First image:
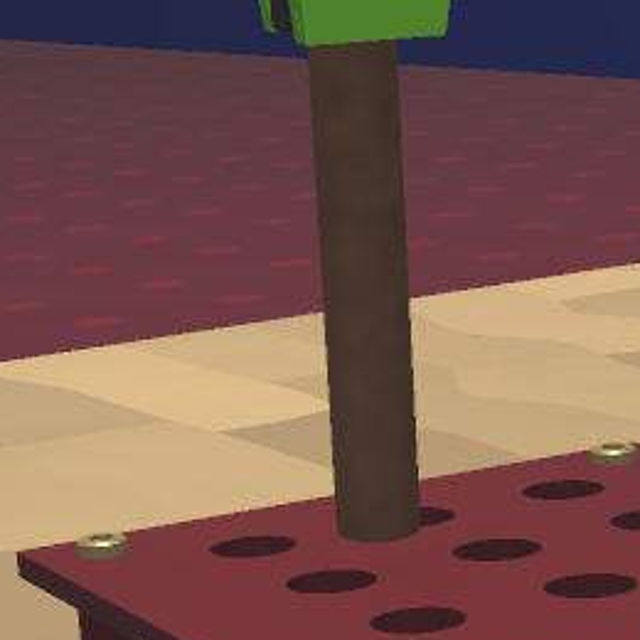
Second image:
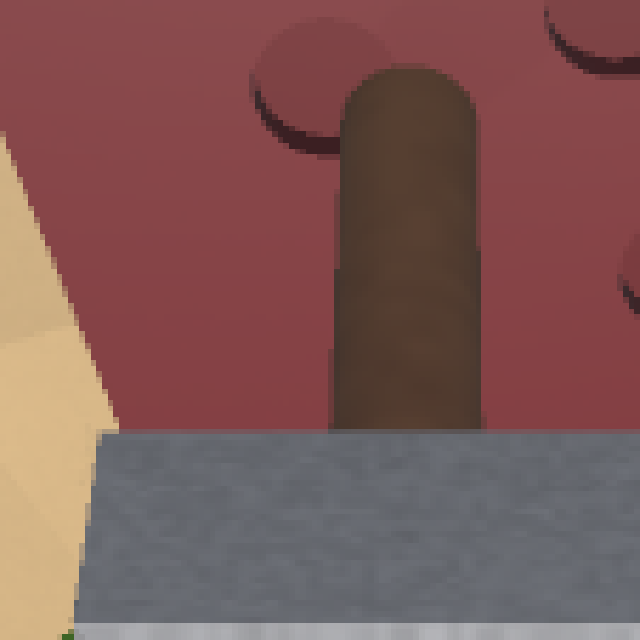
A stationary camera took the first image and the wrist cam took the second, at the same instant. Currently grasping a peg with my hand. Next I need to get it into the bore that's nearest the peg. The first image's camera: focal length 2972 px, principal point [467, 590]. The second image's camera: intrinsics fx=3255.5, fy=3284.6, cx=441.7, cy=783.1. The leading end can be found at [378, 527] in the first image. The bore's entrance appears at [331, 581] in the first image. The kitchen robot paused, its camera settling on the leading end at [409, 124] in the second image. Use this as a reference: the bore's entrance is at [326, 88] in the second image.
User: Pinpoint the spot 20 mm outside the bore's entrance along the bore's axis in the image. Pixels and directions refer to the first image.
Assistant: [312, 326]
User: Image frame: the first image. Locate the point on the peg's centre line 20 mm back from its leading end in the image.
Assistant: [364, 277]
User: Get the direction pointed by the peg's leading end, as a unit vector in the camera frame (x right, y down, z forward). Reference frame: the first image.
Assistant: [0.04, 0.93, 0.37]
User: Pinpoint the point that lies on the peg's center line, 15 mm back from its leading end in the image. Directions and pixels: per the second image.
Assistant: [407, 316]
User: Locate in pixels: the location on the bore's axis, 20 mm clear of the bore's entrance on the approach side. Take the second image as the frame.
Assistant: [317, 292]
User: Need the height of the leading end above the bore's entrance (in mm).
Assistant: 3.8
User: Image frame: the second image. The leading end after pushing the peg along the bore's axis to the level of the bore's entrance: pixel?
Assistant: [409, 88]
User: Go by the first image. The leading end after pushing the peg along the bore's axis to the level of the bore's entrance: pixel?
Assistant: [382, 575]
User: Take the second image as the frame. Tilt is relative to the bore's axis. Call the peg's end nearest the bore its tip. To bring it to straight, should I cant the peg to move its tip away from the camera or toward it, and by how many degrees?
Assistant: Tip away from the camera, 7.2°
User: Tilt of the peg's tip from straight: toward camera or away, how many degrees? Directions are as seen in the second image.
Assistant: Toward, 7.2°
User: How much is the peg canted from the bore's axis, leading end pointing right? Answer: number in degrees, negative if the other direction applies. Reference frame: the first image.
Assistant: -0.7
